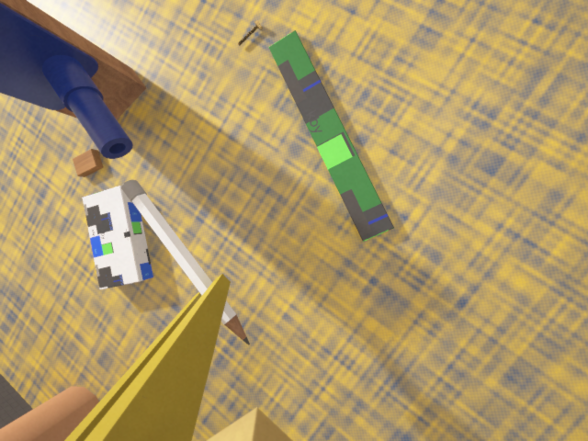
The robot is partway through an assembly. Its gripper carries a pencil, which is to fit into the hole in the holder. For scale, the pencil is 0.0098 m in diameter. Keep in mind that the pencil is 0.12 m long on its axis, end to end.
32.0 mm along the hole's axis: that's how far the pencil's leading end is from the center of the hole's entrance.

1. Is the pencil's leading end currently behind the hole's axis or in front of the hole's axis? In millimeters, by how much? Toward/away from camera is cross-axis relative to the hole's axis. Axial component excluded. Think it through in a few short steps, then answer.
Leading end at (128, 184), hole at (117, 148)
Gap along the axis ≈ 32.0 mm
Pushed straight in, it lands at (102, 145)
Its miss has a component of 9.4 px toward the viewer
Scale that way ≈ 1.06 px/mm
Offset = 9.4 / 1.06 = 8.9 mm
Answer: In front, 8.9 mm

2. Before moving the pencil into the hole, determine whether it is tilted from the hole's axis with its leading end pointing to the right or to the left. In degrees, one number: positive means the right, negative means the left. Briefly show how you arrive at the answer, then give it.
Leading end at (128, 184)
50 mm back along its center line: (176, 247)
If it were straight, that would be at (173, 249)
The difference has a component of 3.5 px to the right
At about 1.85 px/mm, that's 3.5 / 1.85 = 1.9 mm
Its tail end leans asin(1.9 / 50) = 2° that way, so its leading end points to the left
Answer: -2

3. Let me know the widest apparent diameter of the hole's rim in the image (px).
17 px

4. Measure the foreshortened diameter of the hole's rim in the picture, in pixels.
10 px

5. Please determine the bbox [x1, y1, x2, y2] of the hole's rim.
[109, 143, 125, 153]

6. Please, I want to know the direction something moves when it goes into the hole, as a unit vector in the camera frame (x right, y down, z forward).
[-0.61, -0.78, 0.14]

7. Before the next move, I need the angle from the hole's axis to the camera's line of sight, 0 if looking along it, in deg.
54°

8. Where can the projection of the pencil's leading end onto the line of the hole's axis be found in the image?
(143, 185)
